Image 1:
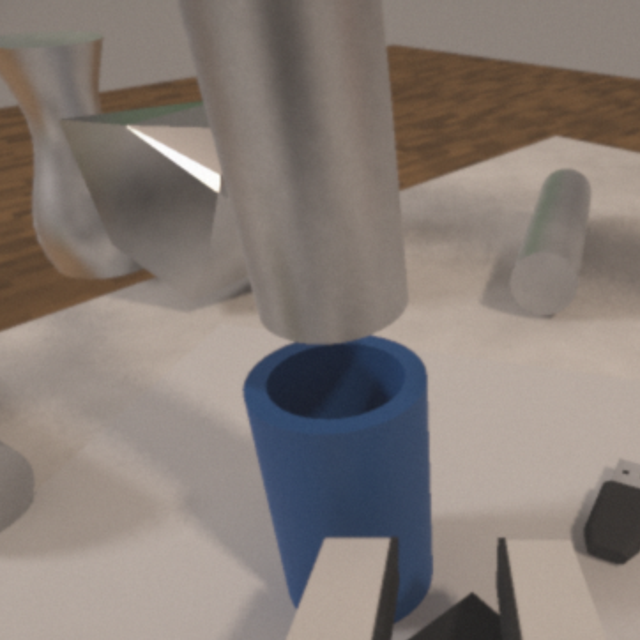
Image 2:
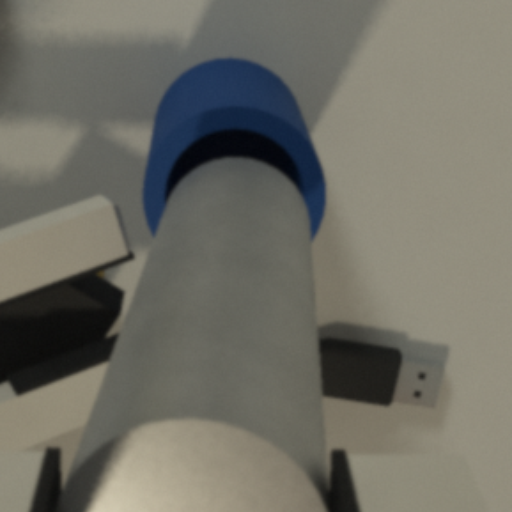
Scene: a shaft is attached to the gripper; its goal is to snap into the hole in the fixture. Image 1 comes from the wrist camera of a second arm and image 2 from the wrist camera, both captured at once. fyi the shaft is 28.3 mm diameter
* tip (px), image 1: (334, 302)
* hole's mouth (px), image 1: (336, 378)
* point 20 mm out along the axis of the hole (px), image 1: (325, 289)
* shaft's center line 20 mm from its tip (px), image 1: (316, 199)
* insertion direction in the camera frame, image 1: [0.00, 0.80, 0.60]
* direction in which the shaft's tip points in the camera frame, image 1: [0.03, 0.76, 0.65]
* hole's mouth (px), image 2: (234, 196)
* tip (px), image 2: (236, 229)
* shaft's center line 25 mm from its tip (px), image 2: (230, 269)
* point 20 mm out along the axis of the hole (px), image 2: (237, 225)
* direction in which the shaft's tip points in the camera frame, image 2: [0.06, -0.29, 0.96]
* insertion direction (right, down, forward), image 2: [-0.01, -0.30, 0.95]
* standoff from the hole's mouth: 17.5 mm
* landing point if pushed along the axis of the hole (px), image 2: (233, 204)
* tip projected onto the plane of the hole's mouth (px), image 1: (343, 379)

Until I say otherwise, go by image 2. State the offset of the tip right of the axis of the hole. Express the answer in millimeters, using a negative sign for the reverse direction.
-0.3

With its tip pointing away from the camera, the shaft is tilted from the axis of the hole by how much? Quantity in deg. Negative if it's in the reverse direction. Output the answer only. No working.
1

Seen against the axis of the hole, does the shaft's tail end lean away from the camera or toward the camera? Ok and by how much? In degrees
1° toward

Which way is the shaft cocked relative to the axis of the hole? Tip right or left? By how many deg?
4° right

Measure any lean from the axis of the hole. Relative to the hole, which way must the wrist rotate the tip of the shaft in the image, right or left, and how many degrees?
Left, 4 degrees

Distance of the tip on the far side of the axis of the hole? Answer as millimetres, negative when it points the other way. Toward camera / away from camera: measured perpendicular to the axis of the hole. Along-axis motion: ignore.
1.6
